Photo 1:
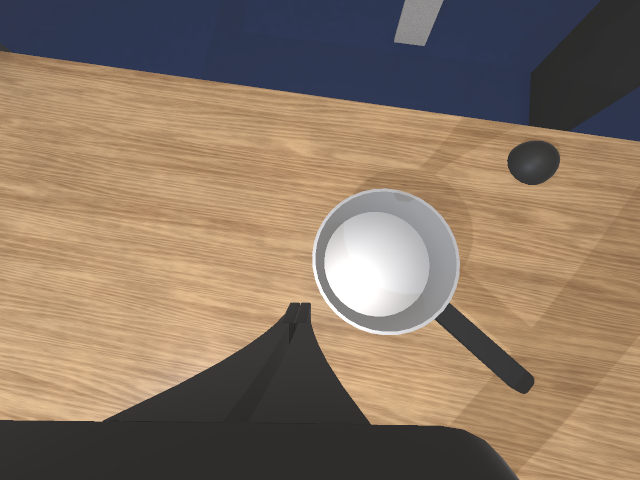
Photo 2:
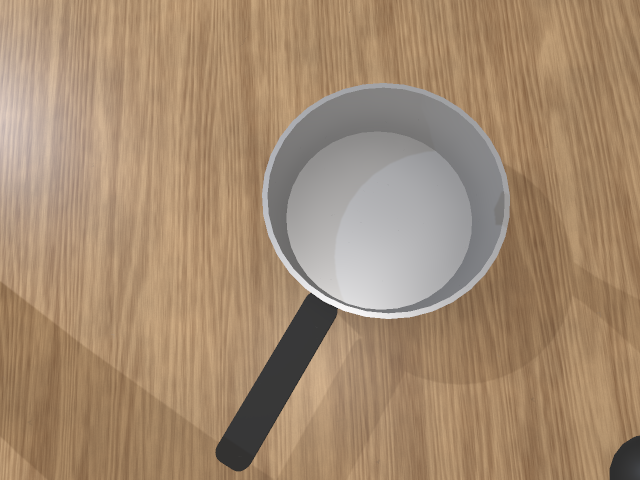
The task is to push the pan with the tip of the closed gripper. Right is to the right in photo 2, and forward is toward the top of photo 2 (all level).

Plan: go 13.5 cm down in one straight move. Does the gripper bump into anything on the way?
No.
